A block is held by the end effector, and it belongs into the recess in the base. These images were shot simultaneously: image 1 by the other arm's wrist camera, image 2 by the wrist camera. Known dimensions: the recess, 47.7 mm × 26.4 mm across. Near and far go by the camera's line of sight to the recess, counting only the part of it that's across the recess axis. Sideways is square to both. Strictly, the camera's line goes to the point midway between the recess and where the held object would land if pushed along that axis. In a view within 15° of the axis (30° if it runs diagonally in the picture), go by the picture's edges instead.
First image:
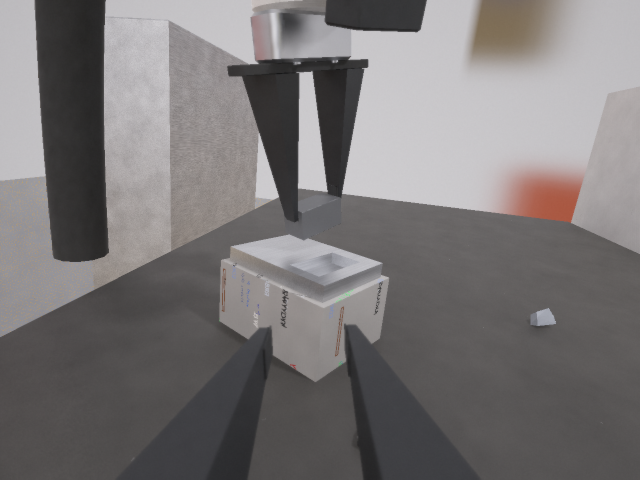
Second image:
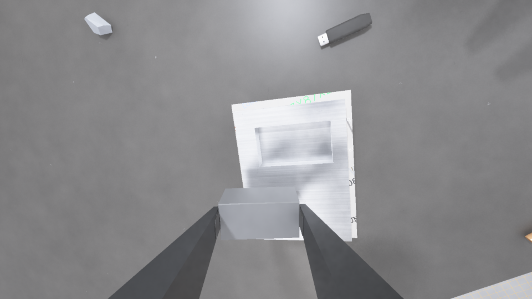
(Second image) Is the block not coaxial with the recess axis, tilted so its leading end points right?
No

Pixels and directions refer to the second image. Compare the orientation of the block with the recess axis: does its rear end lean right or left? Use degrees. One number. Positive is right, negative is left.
11

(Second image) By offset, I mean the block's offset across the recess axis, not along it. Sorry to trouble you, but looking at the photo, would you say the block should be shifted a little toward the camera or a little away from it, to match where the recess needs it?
toward

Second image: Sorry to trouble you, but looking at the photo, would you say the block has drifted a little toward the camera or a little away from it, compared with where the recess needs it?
away

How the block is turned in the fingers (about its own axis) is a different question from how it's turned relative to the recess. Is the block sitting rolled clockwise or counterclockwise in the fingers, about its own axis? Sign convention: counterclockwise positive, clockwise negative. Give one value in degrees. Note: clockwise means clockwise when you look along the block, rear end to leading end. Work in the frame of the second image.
0

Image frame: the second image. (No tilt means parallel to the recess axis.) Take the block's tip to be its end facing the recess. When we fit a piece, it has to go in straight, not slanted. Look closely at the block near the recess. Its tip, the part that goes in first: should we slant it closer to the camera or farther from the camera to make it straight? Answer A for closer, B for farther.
A

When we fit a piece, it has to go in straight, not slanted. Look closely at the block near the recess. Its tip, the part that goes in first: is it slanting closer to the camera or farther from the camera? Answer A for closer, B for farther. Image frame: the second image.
B

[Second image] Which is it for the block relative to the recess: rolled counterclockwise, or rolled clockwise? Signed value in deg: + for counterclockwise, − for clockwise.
-5
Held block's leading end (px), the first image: [314, 228]
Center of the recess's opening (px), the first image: [326, 263]
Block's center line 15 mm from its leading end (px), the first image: [313, 210]
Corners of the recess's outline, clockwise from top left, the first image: [289, 264], [332, 252], [360, 262], [319, 276]
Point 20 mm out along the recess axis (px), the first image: [329, 236]
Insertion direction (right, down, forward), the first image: [-0.10, 0.96, 0.26]
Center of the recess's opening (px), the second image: [293, 145]
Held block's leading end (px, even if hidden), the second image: [260, 203]
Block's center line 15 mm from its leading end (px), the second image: [259, 214]
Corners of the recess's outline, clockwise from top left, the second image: [254, 127], [330, 120], [333, 162], [259, 166]
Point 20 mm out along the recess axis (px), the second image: [289, 152]
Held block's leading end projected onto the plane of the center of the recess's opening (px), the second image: [265, 193]
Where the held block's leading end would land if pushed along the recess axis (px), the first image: [312, 246]
